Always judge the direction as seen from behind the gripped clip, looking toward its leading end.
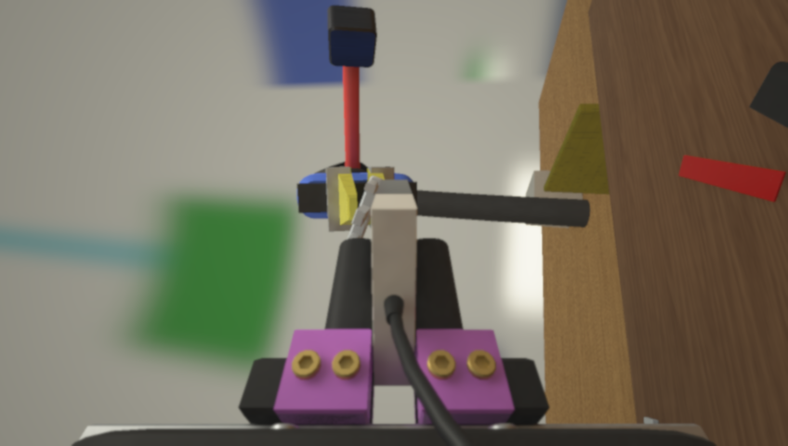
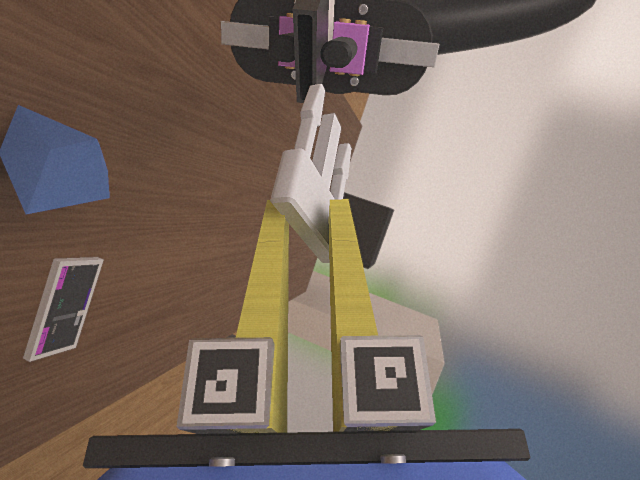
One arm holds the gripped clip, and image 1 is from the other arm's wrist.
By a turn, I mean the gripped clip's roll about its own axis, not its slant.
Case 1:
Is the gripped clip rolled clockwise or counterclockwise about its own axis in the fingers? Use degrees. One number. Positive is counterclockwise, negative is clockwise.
22
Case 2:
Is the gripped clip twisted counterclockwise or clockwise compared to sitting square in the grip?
Counterclockwise
